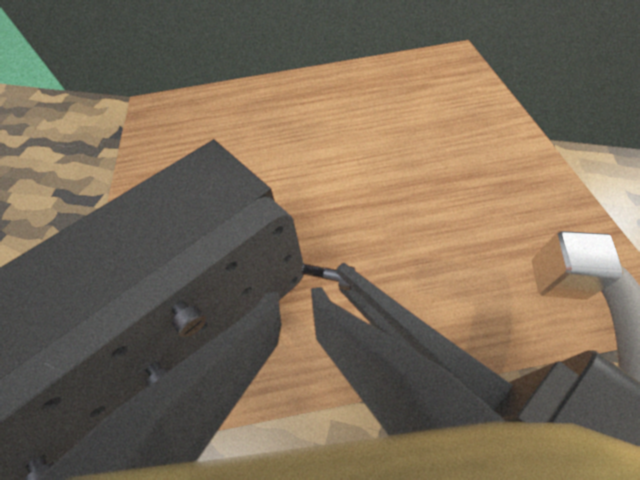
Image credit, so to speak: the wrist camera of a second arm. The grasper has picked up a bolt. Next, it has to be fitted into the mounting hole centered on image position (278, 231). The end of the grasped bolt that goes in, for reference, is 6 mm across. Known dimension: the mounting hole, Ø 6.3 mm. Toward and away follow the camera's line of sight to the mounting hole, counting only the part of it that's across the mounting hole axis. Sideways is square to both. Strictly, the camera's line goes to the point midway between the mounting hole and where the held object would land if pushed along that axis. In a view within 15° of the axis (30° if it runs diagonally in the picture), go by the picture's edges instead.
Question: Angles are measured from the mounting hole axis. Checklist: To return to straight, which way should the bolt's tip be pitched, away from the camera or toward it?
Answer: The tip should be pitched 8° away from the camera.
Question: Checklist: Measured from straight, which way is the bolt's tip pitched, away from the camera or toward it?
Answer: The tip is pitched 8° toward the camera.
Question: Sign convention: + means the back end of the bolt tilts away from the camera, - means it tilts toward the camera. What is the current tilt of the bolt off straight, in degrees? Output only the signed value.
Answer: +8
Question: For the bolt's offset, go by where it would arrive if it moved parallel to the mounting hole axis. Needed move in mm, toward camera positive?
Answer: 17.9 mm
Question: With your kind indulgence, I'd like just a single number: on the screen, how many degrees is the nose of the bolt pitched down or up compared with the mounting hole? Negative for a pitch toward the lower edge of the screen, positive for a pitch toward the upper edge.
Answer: -32°
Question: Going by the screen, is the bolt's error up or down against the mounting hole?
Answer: The error is down on the screen.
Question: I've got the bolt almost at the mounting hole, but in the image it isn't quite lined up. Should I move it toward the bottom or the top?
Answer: top
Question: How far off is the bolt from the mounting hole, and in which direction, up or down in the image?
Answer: 4.5 mm down
